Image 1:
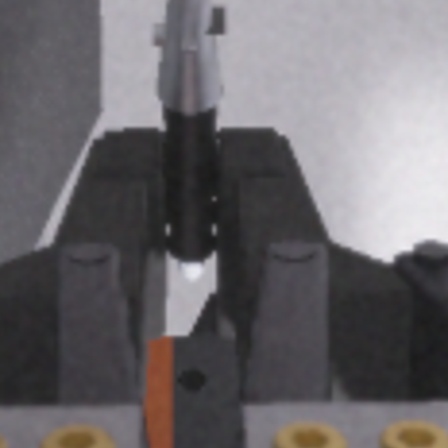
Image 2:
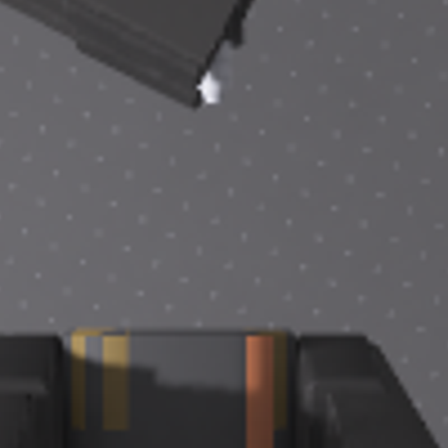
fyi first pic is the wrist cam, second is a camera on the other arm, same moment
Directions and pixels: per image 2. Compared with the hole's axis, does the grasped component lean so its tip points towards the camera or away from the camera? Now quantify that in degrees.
Hard to tell from this view: probably between 24.0° towards and 9.0° away. A closer look or another angle would help.
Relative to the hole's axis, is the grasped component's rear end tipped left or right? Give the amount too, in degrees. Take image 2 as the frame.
Hard to tell from this view: somewhere between 25.0° left and 4.0° right. A closer look or another angle would help.
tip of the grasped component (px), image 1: [191, 276]
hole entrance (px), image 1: [191, 380]
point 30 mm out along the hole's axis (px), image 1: [191, 271]
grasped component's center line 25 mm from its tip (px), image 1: [190, 164]
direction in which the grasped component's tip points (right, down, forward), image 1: [0.00, 0.69, 0.72]
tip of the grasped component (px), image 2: [214, 104]
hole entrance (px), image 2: [215, 329]
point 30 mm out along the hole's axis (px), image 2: [215, 95]
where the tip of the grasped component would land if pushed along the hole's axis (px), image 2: [214, 329]
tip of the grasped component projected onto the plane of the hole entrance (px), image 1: [192, 380]
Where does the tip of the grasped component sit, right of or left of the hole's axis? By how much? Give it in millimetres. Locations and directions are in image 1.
0.1 mm right
